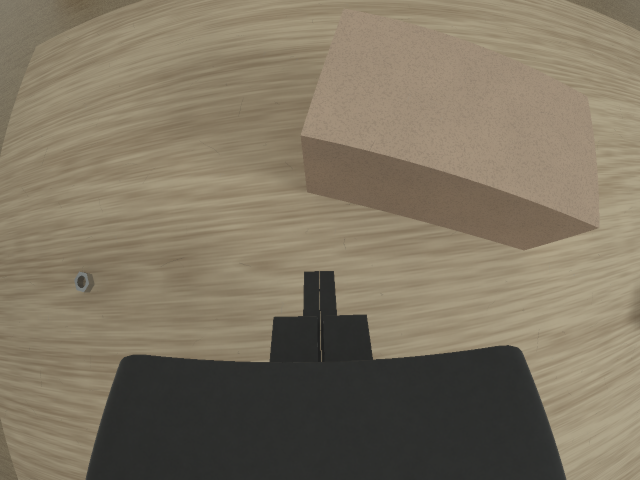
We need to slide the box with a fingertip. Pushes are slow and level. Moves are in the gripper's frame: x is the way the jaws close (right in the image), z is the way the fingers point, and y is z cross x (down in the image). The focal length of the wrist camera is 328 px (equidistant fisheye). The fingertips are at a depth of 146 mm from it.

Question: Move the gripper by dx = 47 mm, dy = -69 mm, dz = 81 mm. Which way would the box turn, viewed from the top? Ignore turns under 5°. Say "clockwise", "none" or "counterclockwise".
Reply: clockwise

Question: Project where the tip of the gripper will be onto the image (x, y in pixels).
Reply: [398, 82]

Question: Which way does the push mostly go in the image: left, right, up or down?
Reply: up

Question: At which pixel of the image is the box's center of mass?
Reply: [454, 138]
